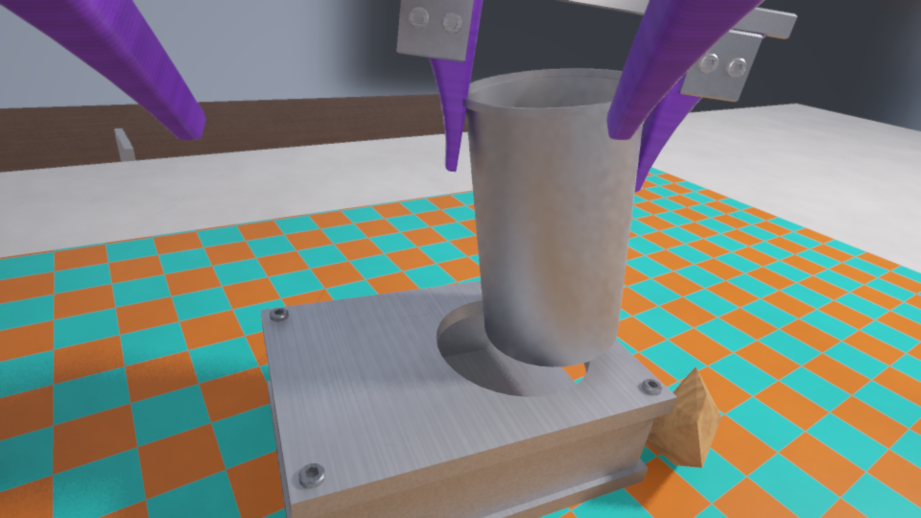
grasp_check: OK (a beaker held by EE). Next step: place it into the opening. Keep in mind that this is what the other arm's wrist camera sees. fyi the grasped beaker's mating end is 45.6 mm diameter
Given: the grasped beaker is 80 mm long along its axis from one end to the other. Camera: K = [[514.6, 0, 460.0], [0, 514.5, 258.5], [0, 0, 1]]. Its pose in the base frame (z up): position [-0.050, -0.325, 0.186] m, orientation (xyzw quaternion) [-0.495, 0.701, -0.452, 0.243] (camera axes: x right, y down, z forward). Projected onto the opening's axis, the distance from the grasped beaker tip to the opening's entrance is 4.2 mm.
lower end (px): (549, 323)
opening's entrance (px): (512, 341)
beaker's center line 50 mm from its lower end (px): (551, 189)
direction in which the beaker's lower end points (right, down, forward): [0.07, 0.87, 0.49]
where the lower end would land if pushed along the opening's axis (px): (547, 332)

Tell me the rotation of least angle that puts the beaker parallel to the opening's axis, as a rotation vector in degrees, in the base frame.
[10, -3, 0]

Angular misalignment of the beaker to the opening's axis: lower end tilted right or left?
right

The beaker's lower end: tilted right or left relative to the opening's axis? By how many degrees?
right, 9.8°

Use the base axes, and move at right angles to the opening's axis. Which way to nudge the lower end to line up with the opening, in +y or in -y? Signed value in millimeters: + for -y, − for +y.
-14.7

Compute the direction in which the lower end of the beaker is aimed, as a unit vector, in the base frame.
[-0.06, -0.17, -0.98]

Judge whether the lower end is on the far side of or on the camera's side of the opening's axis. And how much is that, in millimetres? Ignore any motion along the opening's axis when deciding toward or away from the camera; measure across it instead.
far side, 9.9 mm

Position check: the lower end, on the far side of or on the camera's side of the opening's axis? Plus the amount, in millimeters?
far side, 9.9 mm

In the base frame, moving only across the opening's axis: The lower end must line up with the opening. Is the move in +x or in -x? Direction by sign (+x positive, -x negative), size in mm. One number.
-1.2

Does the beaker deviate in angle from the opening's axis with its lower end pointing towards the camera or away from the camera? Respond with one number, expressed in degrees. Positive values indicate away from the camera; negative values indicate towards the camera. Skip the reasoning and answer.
3.3

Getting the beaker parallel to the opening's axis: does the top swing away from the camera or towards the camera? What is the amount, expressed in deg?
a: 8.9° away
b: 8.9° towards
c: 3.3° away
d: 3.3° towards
c

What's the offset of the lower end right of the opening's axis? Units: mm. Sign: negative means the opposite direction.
11.0

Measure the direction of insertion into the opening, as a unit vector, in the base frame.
[0.00, 0.00, -1.00]
